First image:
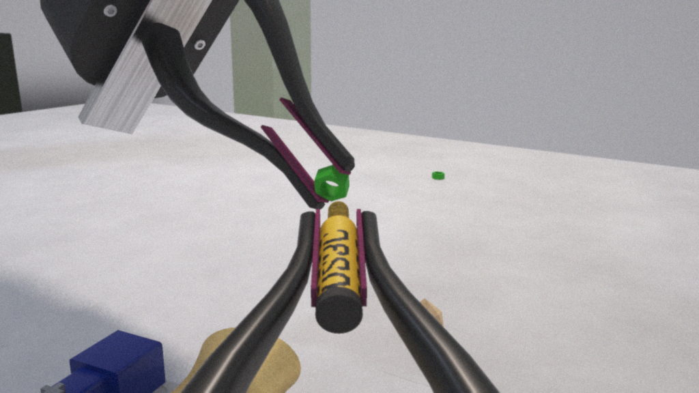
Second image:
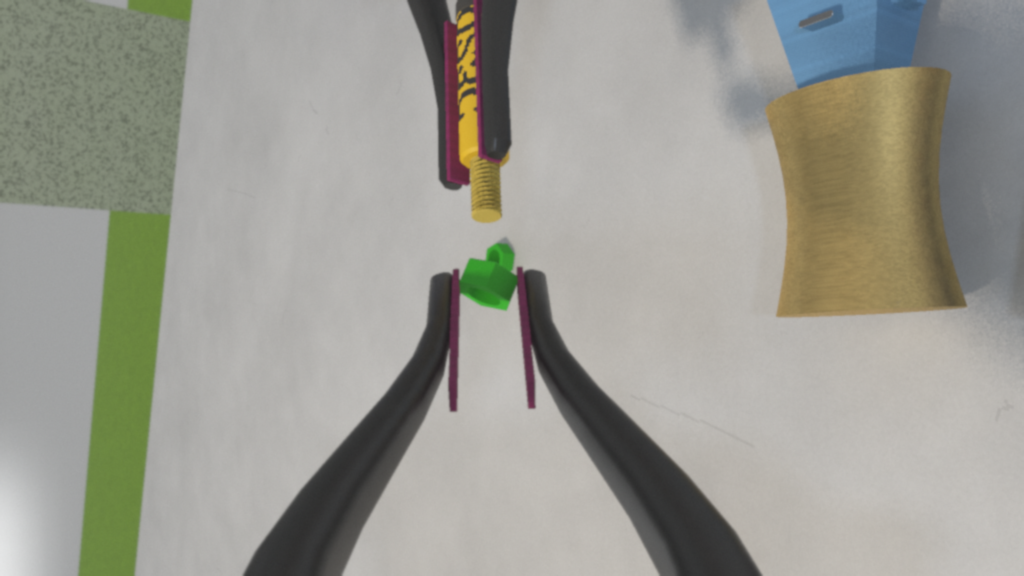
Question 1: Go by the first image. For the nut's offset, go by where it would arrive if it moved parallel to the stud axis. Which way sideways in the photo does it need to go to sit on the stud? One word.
right
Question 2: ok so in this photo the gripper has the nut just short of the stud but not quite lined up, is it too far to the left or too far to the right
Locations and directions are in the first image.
too far to the left
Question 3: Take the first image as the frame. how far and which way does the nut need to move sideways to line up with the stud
2.4 mm right
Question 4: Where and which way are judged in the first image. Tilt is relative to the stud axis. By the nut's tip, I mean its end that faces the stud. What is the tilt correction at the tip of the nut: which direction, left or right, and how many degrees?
Right, 13°
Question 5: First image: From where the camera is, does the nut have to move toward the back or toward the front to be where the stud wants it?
back
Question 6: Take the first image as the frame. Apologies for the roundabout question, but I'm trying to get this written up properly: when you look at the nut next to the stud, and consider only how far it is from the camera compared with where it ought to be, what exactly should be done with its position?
Move it farther from the camera
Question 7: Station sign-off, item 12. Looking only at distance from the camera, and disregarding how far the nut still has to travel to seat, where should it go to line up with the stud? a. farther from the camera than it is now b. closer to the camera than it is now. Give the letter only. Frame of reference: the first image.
a
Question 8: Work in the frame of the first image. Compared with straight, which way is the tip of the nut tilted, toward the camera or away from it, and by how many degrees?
Away from the camera, 19°
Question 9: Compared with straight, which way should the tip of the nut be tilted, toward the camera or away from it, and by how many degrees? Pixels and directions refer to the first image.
Toward the camera, 19°
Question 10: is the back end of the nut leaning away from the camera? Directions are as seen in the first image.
no
